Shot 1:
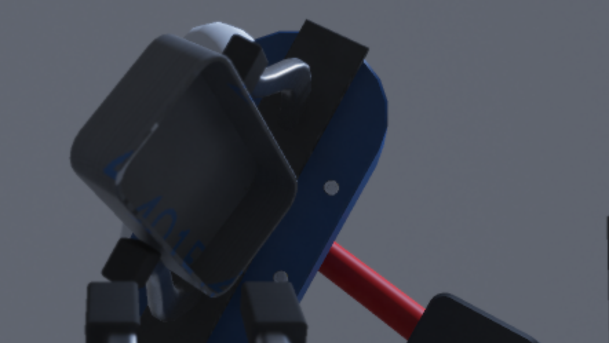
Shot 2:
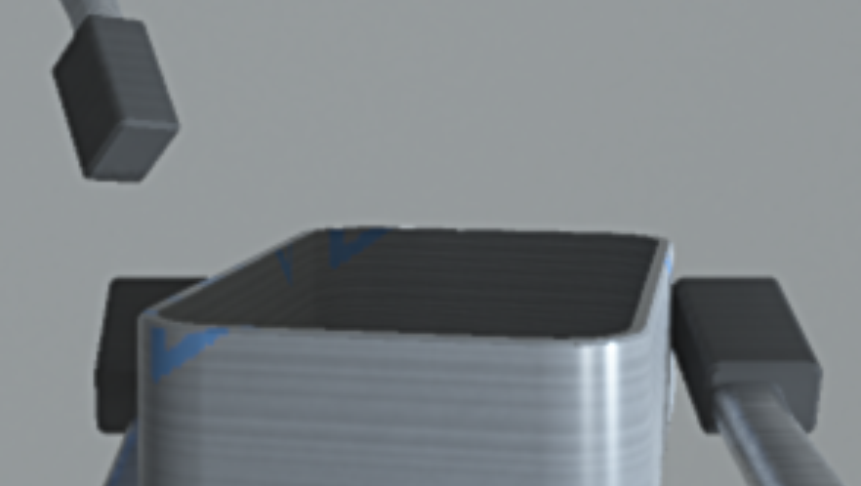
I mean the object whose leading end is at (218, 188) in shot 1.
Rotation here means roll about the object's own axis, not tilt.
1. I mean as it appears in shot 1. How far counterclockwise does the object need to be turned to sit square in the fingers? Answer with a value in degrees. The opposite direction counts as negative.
14
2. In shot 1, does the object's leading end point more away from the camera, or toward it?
Toward
